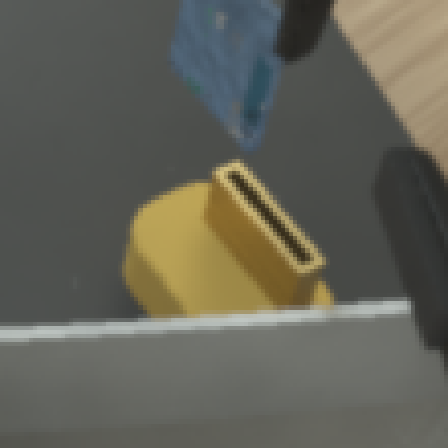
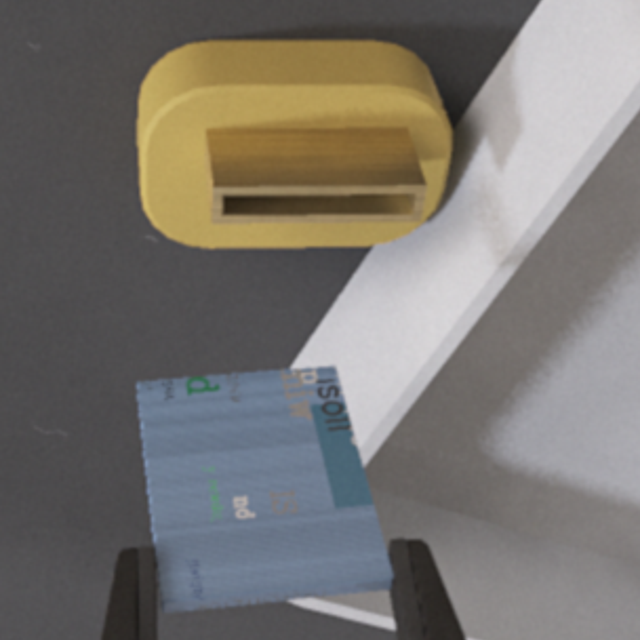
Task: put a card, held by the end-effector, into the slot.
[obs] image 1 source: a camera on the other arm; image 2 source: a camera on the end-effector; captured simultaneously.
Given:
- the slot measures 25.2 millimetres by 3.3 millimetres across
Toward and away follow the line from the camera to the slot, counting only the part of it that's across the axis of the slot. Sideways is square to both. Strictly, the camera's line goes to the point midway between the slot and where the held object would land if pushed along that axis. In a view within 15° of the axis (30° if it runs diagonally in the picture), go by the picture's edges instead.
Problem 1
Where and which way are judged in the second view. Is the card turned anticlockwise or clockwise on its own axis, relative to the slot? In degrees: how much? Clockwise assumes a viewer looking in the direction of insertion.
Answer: 2° anticlockwise

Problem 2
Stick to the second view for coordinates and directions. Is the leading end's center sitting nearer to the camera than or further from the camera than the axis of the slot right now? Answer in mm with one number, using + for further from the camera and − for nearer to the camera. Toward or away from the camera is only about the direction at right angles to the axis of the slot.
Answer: +6.6

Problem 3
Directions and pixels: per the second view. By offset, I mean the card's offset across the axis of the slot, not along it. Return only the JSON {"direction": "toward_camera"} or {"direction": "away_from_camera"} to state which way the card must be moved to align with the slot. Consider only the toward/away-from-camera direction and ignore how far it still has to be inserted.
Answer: {"direction": "toward_camera"}

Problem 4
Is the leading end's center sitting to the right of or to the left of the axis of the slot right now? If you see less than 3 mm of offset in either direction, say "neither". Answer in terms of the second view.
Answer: Left

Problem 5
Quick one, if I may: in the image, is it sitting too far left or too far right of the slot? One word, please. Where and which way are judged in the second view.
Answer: left

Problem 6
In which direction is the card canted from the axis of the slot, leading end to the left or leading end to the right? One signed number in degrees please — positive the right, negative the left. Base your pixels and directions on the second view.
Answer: -3

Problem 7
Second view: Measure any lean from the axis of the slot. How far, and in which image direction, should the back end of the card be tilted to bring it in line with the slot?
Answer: 3° to the left

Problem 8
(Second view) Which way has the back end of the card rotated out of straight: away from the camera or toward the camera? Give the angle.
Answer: Away from the camera, 2°

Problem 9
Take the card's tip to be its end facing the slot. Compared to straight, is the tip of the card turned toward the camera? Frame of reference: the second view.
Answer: Yes
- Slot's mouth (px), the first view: (268, 216)
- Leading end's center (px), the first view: (212, 106)
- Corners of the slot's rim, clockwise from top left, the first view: (222, 174), (236, 167), (315, 259), (301, 266)
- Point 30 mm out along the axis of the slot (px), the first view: (301, 104)
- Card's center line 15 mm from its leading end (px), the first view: (227, 49)
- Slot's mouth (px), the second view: (318, 204)
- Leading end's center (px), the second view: (236, 378)
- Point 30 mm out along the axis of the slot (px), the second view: (353, 360)
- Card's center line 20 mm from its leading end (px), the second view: (261, 506)
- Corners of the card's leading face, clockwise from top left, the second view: (136, 381), (335, 364), (334, 376), (137, 393)
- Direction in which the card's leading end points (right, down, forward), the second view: [-0.13, -0.65, 0.75]
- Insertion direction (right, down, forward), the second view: [-0.08, -0.63, 0.77]
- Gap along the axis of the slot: 22.8 mm
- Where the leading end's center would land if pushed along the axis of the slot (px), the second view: (222, 261)
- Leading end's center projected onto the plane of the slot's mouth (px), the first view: (191, 190)

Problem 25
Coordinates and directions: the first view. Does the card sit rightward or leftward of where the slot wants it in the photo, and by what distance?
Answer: Leftward, 15.2 mm

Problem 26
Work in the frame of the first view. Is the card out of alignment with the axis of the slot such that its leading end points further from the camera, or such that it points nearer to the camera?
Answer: Further

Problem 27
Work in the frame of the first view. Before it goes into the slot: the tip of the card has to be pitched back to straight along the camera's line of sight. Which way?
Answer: Toward the lens
